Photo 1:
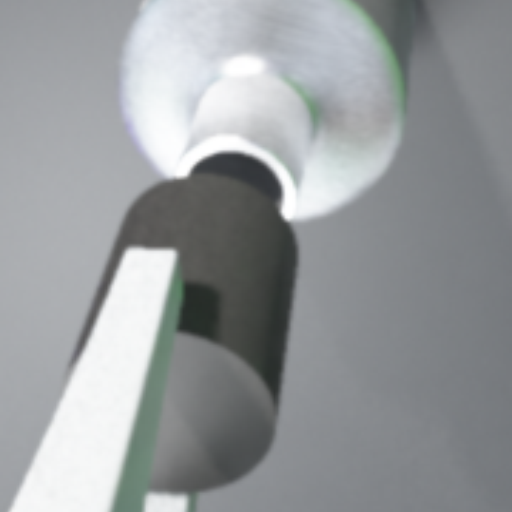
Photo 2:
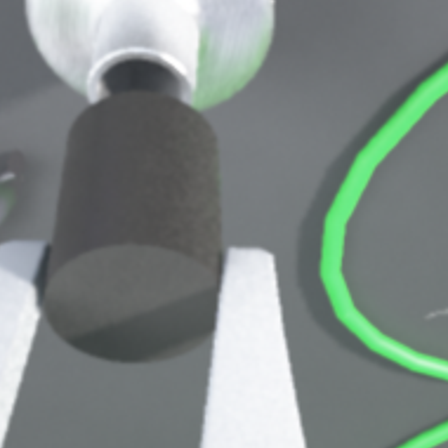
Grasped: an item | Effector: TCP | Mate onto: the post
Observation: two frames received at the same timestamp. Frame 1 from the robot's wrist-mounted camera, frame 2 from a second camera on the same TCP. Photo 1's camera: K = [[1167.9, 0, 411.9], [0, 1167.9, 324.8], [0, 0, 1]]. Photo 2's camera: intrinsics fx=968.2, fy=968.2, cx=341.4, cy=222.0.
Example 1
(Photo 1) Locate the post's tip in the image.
(234,194)

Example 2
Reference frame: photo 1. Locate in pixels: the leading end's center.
(209,250)

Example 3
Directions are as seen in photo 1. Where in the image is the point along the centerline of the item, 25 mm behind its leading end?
(171,405)

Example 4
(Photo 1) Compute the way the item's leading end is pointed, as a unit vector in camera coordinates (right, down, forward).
[0.00, -0.60, 0.80]

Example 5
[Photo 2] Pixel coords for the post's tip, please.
(140,95)

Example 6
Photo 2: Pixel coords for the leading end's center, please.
(143,150)

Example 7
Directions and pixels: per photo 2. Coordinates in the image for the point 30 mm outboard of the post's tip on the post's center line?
(120,242)

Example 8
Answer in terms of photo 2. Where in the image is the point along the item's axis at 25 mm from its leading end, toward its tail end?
(135,297)

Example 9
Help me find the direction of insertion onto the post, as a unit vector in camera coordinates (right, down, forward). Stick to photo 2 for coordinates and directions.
[-0.08, -0.65, 0.75]

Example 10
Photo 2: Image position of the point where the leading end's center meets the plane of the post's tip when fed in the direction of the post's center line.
(150,92)

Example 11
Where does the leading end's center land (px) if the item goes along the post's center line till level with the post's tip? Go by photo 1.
(230,183)

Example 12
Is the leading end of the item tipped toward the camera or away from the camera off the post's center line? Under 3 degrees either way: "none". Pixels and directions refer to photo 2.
none

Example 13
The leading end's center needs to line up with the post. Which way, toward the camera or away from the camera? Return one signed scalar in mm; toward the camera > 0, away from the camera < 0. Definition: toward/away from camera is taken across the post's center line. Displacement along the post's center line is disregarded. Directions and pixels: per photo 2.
-0.7

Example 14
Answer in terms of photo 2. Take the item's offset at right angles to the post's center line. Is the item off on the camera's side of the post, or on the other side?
the camera's side

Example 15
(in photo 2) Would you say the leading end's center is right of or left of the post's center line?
right

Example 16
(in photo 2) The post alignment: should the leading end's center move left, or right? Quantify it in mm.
left, 1.3 mm
